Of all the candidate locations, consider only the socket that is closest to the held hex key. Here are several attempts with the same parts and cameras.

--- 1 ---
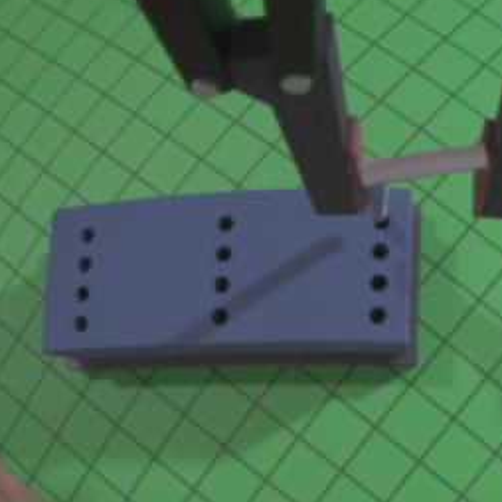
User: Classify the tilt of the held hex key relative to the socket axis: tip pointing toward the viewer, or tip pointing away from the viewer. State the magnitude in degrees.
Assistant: Away, 10°
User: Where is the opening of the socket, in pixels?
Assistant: (381, 220)
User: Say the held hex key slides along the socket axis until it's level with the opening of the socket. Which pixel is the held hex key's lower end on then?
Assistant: (377, 221)

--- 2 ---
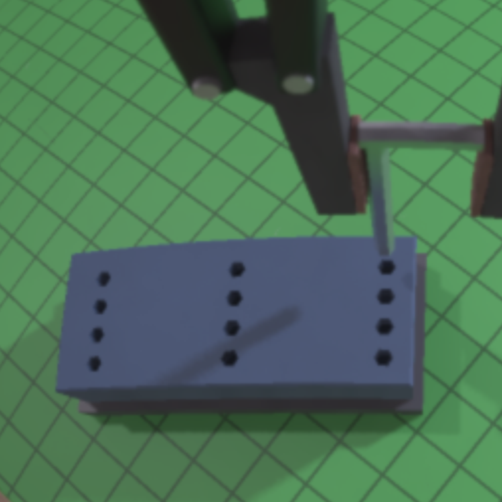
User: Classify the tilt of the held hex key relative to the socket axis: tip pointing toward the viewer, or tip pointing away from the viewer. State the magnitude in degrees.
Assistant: 0°
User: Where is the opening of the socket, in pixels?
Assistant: (386, 267)
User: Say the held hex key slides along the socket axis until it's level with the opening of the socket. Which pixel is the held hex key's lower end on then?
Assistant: (386, 267)

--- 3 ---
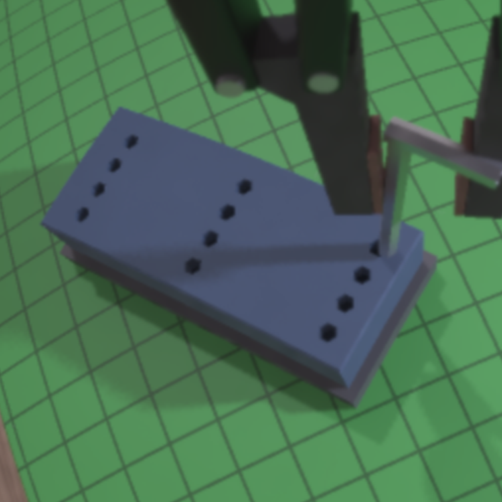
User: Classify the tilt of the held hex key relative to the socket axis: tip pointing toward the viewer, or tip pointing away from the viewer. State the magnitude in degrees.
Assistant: 0°
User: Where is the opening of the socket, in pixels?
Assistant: (378, 247)
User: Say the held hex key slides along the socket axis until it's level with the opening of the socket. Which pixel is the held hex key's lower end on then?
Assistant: (387, 251)

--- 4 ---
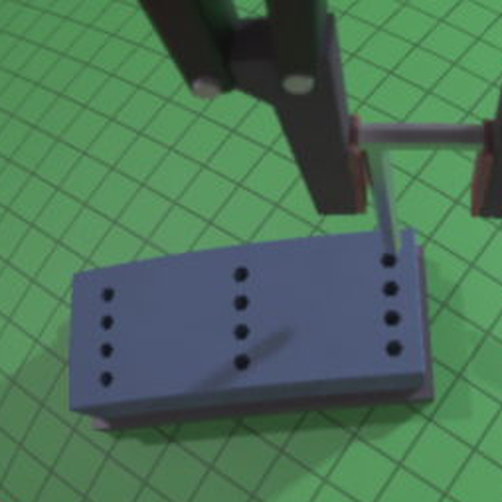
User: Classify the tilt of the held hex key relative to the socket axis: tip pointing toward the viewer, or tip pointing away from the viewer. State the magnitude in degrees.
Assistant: 0°
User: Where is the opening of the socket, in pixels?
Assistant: (388, 260)
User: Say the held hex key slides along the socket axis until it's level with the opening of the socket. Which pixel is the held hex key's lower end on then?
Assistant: (393, 268)

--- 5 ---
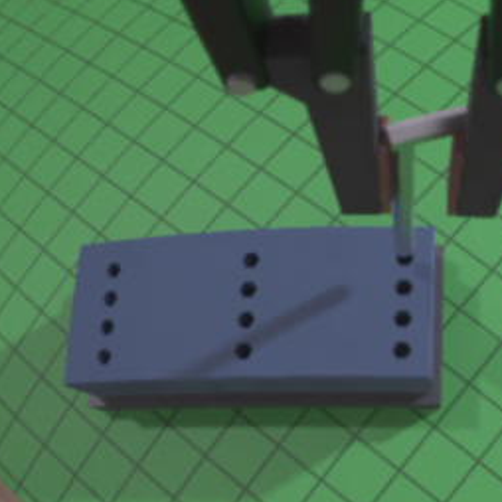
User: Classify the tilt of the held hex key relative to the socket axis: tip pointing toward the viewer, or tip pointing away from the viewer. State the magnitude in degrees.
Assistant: 0°
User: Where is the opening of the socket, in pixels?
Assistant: (404, 257)
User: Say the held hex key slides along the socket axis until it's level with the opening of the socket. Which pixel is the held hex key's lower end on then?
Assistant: (404, 261)

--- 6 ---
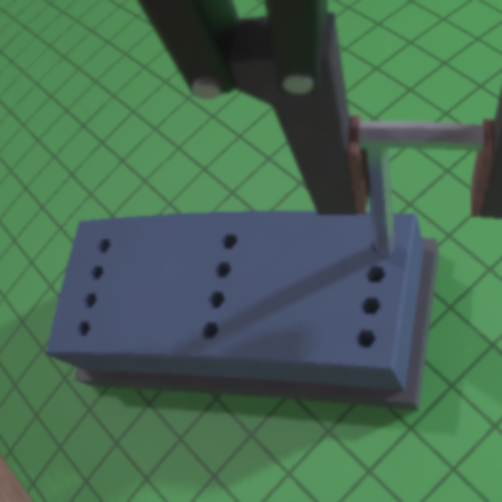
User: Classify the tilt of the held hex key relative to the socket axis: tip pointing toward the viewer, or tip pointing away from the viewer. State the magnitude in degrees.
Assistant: Away, 5°
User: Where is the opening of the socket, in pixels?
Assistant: (380, 244)
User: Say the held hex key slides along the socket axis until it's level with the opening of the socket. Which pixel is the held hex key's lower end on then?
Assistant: (385, 249)

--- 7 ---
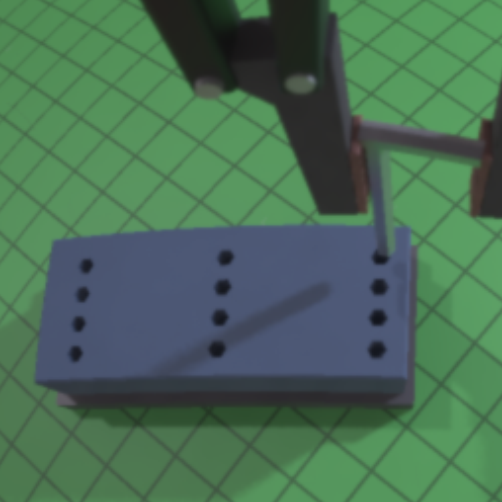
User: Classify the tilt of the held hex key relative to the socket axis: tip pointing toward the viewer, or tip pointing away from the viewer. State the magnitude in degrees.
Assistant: 0°
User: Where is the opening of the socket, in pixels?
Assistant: (380, 257)
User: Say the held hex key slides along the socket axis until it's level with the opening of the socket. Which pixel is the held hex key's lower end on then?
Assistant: (385, 260)

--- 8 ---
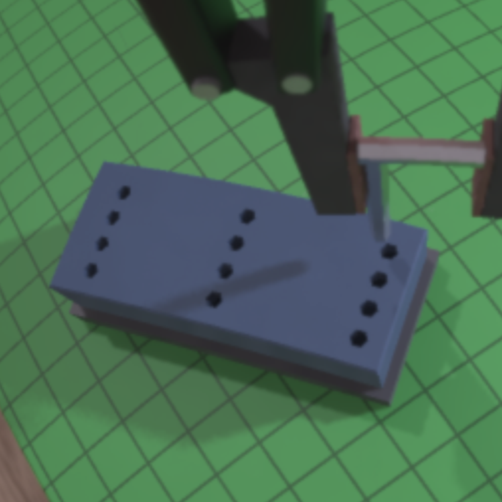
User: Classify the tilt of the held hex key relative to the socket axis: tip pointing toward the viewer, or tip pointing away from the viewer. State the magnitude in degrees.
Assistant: Away, 8°
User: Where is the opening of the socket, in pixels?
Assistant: (389, 251)
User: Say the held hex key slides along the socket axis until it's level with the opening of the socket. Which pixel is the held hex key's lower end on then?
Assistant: (382, 249)
